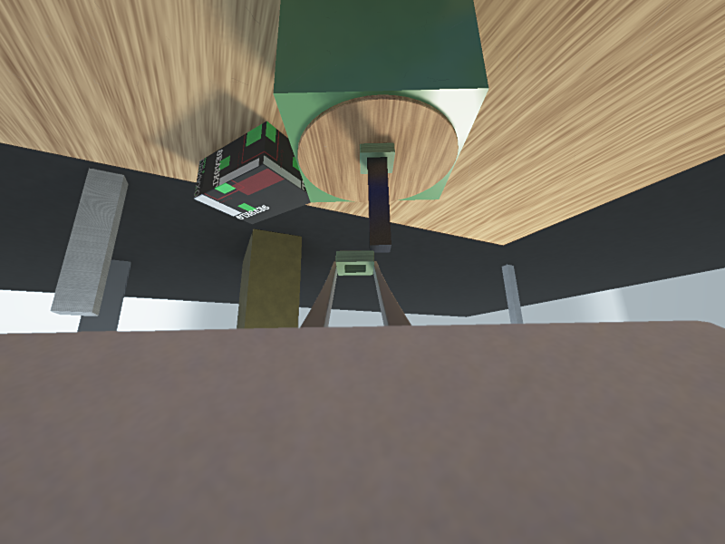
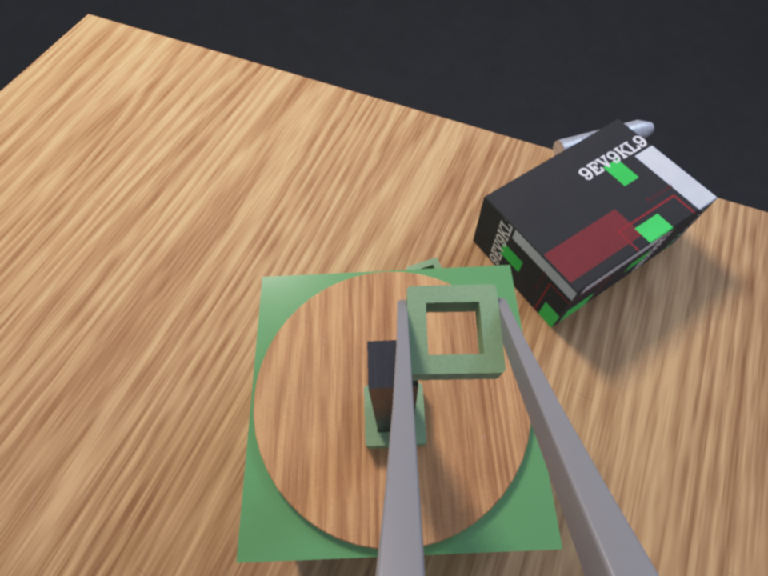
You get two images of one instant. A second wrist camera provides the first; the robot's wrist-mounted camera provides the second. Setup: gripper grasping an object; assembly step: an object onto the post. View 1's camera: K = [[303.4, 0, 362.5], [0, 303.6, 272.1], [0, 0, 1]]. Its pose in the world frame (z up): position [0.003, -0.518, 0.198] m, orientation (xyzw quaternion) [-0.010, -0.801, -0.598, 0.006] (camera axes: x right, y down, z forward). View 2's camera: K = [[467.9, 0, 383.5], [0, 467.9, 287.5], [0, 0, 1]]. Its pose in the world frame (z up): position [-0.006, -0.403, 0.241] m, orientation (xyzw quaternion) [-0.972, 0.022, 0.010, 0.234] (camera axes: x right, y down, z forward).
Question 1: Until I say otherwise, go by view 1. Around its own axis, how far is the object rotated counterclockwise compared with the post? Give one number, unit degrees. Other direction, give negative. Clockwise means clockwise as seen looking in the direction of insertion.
-2

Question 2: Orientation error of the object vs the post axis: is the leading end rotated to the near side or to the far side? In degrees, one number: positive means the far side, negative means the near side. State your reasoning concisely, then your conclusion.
If it were straight, the object would be seen about 71° from end-on
It's seen about 67° from end-on
Its rear end leans 71 - 67 = 4° to the near side, so its leading end points to the far side
So: 4

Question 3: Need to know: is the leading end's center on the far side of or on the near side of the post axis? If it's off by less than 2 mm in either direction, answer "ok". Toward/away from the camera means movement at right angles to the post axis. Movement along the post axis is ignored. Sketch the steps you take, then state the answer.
View 1: leading end at (355, 258), post at (380, 248)
View 2: leading end at (451, 336), post at (392, 363)
Let g be the gap along the axis, d the offset away from view 1's camera, and s the offset to the right in view 1
s ≈ -13.2 mm
In view 1 it looks 4.3 mm out along the axis: 0.93 g + 0.36 d + 0.02 s = 4.3
In view 2 it looks 5.2 mm out along the axis: 0.31 g + 0.95 d - 0.02 s = 5.2
Solving: g = 3.3 mm, d = 4.1 mm
So: Far side

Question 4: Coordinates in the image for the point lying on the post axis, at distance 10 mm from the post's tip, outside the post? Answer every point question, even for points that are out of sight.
(380, 267)

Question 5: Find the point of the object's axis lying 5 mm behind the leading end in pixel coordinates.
(355, 266)

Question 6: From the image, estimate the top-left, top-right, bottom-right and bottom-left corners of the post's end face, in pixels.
(369, 245), (391, 244), (389, 252), (369, 252)

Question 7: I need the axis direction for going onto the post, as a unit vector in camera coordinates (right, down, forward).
[-0.02, -0.96, 0.28]

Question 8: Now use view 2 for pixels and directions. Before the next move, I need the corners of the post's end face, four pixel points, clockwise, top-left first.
(367, 341), (415, 339), (418, 386), (368, 388)

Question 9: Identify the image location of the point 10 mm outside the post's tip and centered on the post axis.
(391, 347)

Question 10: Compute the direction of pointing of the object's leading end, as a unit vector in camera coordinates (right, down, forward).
[0.03, 0.39, 0.92]

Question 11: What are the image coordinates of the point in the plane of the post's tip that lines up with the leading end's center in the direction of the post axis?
(449, 341)

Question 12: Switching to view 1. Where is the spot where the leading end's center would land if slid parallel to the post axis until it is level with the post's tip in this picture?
(355, 252)
